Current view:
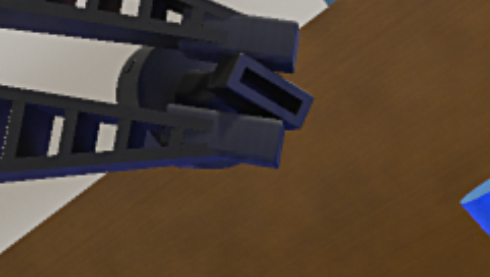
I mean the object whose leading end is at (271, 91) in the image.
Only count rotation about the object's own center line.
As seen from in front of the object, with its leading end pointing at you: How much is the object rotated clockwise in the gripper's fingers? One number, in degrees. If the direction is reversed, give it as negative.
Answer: +17
